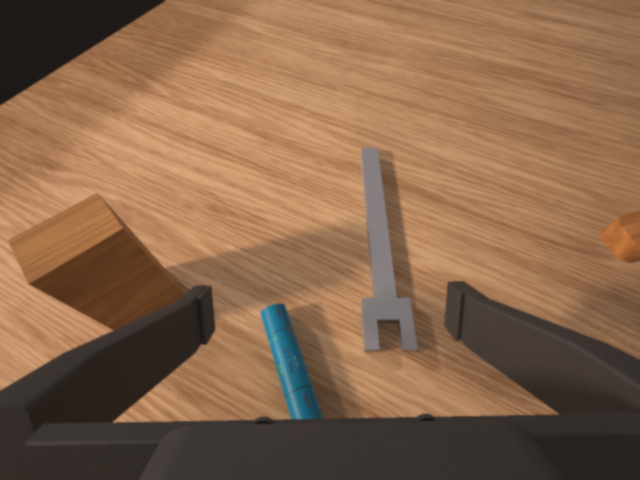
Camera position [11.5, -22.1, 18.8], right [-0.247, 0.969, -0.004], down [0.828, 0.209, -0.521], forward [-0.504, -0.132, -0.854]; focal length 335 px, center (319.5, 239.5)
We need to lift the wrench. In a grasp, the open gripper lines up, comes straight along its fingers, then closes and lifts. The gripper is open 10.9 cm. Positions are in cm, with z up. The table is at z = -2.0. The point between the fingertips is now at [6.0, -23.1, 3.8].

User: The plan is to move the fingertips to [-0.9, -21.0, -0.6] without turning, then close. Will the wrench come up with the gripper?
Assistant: Yes
